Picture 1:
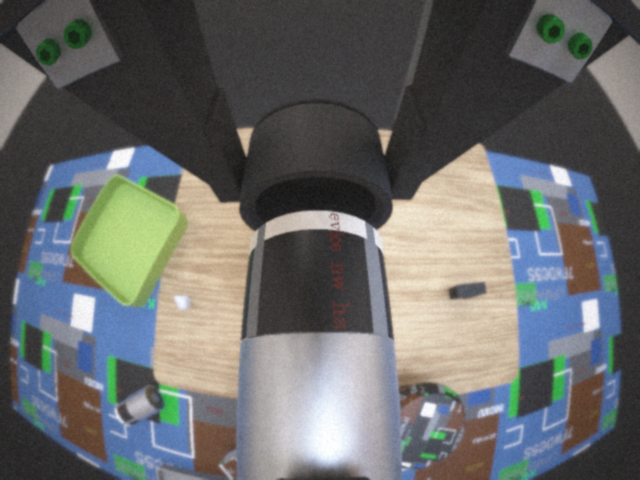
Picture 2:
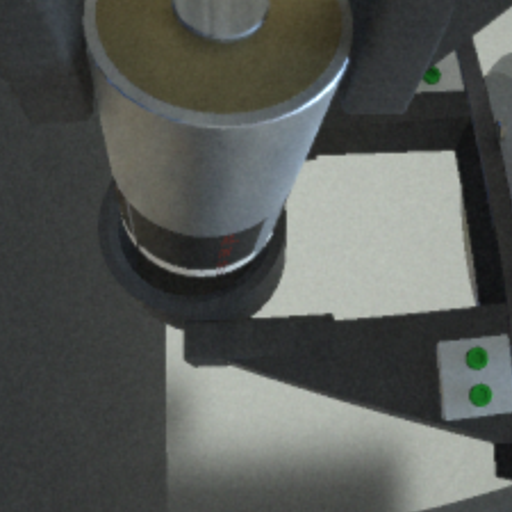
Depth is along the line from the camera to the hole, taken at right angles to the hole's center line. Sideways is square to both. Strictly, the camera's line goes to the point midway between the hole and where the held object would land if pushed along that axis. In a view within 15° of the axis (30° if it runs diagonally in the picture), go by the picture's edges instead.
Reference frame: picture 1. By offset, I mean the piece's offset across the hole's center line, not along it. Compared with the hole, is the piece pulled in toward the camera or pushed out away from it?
Pulled in
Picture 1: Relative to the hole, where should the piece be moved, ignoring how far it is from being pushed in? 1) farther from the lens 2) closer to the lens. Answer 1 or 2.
1
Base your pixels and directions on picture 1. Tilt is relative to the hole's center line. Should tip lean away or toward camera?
toward
